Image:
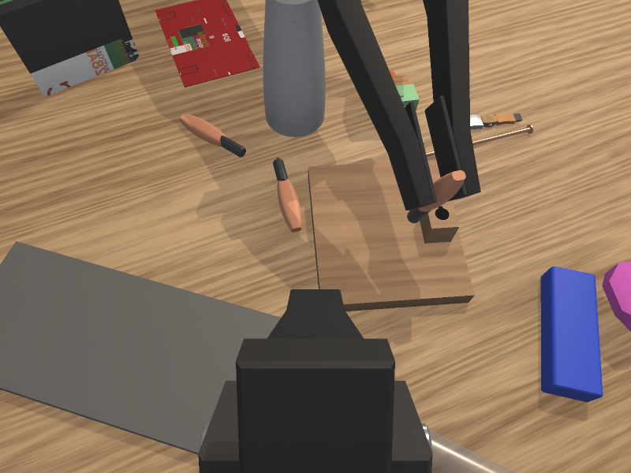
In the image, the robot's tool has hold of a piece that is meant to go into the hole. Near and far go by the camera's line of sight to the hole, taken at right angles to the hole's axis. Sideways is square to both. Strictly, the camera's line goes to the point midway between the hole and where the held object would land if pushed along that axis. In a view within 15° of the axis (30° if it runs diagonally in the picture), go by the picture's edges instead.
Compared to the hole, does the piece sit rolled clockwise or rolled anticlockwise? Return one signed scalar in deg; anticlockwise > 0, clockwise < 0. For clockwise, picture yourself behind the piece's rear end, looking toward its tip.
10.5
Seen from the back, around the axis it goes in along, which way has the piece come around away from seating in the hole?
Counterclockwise
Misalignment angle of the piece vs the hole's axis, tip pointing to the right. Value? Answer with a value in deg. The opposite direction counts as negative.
-13.1
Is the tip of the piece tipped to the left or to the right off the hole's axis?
Left
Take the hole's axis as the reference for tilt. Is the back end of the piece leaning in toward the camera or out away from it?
toward
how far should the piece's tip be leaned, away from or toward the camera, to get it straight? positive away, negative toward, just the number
-5.7°
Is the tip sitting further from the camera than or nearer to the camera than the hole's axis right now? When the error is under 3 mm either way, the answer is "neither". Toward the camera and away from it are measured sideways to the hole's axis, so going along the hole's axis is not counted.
Nearer
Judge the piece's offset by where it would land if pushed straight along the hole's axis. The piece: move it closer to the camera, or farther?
Farther
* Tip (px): [412, 217]
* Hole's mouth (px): [442, 213]
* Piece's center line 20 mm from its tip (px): [429, 202]
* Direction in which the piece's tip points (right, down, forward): [-0.18, 0.30, 0.93]
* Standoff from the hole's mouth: 9.7 mm
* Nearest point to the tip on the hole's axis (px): [447, 203]
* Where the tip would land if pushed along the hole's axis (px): [408, 227]
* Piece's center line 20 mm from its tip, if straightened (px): [421, 194]
